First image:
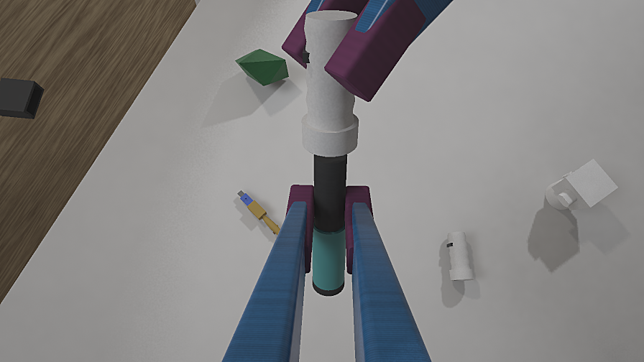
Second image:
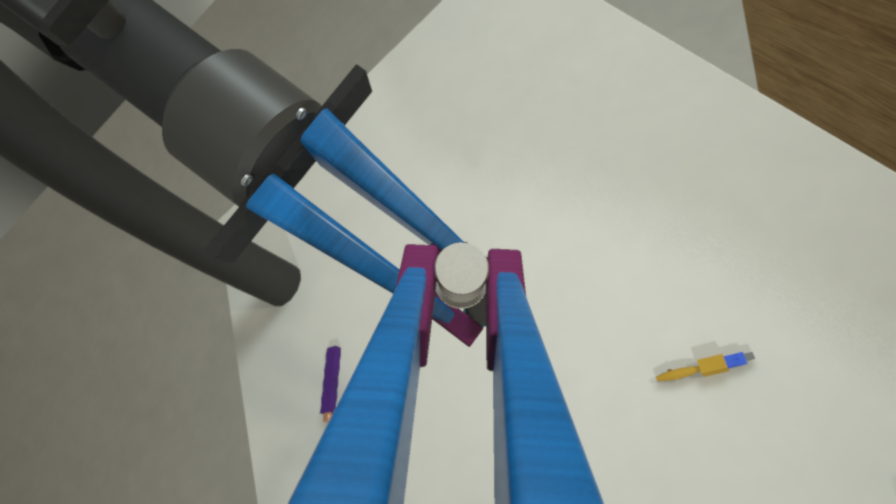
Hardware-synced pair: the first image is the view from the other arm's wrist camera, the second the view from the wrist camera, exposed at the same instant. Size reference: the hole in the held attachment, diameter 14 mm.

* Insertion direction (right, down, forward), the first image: [0.00, 0.82, 0.57]
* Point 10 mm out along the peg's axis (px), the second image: (487, 303)
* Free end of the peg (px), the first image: (330, 154)
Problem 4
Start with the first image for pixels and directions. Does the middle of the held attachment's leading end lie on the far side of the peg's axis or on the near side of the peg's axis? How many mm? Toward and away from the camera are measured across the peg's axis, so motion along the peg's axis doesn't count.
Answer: Near side, 12.0 mm
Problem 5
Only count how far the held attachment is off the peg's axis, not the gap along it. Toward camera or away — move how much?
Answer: 12.0 mm away from the camera.
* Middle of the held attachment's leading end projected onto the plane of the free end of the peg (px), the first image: (329, 171)
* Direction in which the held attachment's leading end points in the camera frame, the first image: [0.00, 0.82, 0.57]
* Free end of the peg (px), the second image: (486, 304)
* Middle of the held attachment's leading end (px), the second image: (461, 282)
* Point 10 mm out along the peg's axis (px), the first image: (330, 131)
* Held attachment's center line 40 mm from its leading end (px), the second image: (461, 268)
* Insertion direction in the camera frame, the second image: [0.02, 0.14, 0.99]
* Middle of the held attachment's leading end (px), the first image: (329, 143)
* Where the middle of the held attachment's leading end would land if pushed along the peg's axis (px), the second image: (460, 285)
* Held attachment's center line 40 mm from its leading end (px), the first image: (331, 17)
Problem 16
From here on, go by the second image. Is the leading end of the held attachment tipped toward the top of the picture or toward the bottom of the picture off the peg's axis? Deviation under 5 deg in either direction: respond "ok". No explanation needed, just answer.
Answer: ok
